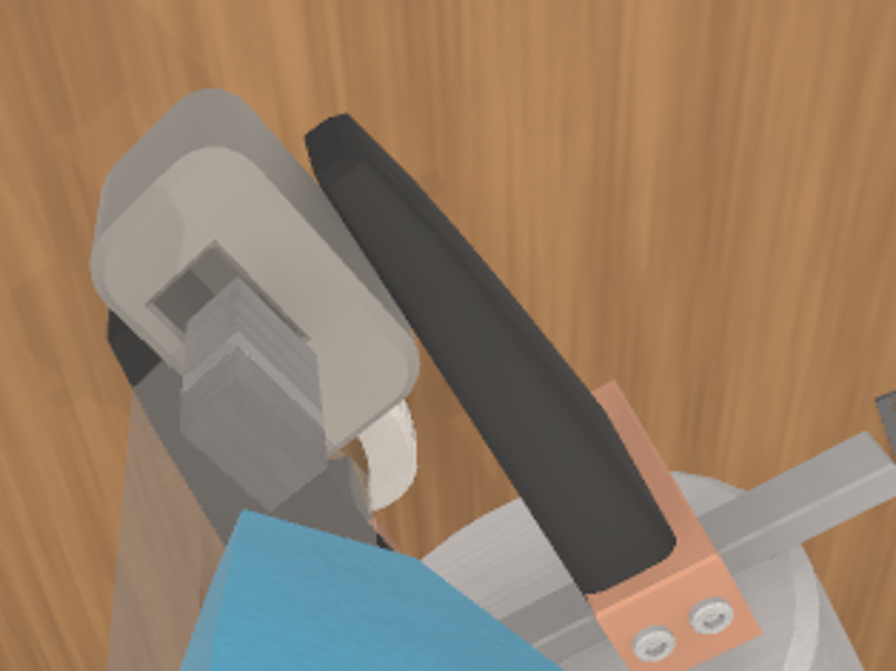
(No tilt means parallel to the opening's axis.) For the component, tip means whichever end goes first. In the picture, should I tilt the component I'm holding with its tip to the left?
Yes
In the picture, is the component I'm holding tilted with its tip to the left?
No
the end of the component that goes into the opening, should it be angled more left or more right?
left
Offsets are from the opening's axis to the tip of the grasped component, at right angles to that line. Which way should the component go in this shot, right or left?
It should go left.
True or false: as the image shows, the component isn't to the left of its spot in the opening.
True
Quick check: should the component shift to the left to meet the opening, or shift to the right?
It should shift to the left.
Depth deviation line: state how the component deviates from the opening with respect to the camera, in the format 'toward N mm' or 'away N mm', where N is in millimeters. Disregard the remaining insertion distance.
away 1.0 mm
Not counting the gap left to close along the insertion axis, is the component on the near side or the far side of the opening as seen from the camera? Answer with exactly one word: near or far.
far
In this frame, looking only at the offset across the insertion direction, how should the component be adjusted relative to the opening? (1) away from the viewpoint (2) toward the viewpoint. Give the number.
2
